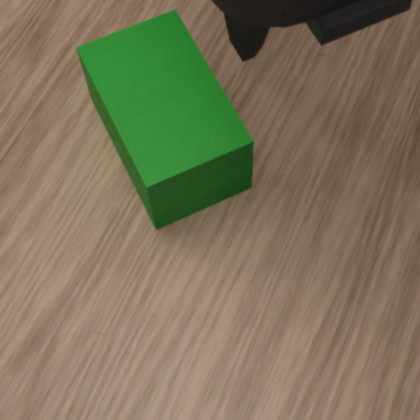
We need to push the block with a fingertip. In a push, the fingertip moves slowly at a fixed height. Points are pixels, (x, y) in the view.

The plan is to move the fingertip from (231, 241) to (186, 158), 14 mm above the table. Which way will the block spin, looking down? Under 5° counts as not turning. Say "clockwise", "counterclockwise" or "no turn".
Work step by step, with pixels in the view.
In the view, it goes mostly up.
The center of mass is at (165, 119).
The push's line passes through the center of mass.
Pushing up, through the center of mass, slides it with almost no turn.
Answer: no turn
